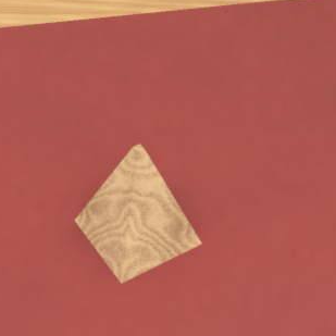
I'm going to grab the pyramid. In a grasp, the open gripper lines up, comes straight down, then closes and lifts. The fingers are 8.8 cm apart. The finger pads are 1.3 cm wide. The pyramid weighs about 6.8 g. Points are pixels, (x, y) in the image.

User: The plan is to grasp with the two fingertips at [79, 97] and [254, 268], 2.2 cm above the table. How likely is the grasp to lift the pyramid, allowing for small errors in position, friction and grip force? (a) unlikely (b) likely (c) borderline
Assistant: b
